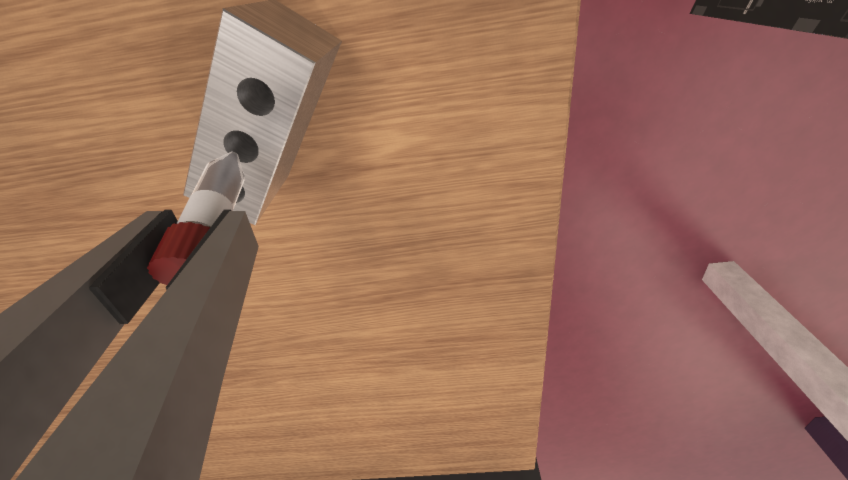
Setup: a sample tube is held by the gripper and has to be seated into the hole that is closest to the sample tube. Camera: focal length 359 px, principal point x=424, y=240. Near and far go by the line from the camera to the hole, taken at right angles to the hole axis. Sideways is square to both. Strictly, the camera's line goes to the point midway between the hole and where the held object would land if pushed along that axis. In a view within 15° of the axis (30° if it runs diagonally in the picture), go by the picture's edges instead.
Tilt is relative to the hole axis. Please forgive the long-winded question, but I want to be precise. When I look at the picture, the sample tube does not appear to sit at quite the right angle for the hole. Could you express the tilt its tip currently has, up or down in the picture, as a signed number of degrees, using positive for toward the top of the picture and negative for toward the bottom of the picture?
+13°
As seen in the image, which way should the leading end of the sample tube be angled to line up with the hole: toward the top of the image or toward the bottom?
bottom
